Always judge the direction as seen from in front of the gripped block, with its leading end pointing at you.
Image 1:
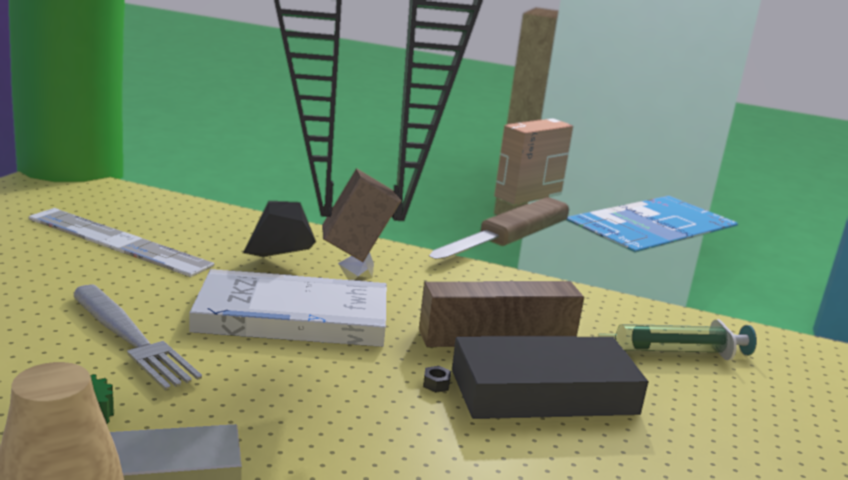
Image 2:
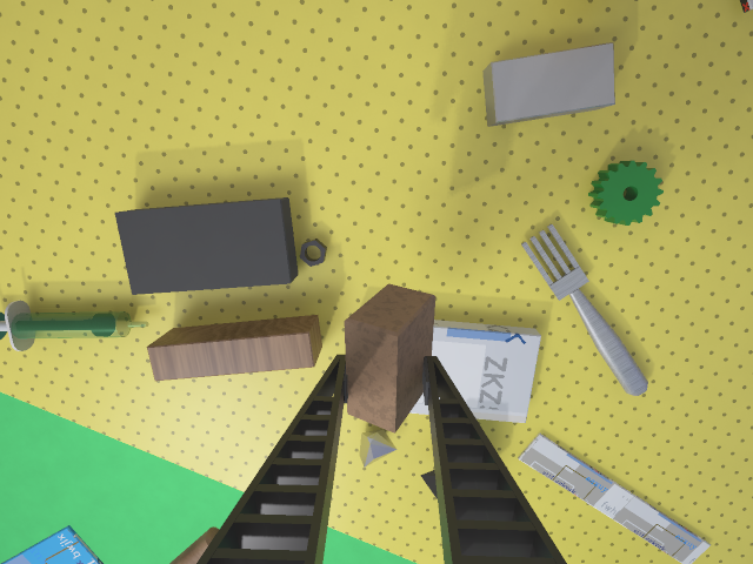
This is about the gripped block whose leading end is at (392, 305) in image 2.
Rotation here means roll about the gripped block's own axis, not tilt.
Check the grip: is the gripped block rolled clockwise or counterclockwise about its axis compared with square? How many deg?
27 degrees clockwise
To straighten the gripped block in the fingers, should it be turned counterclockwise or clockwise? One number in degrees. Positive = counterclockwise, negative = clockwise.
27
